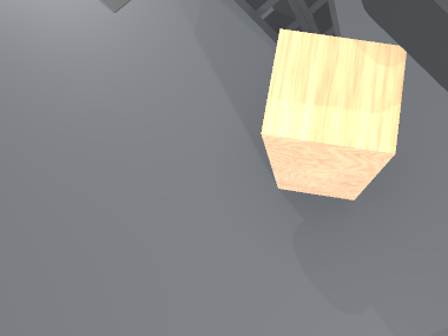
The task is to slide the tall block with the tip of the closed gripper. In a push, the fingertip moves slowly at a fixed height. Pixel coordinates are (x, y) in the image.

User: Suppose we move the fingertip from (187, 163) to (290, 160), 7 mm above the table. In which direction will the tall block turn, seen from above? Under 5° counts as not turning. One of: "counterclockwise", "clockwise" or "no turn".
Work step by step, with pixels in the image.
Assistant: In the image, it goes mostly right.
The center of mass is at (326, 135). Projected to the push's height, it's at (321, 159).
The push's line passes through the center of mass.
Pushing right, through the center of mass, slides it with almost no turn.
Answer: no turn
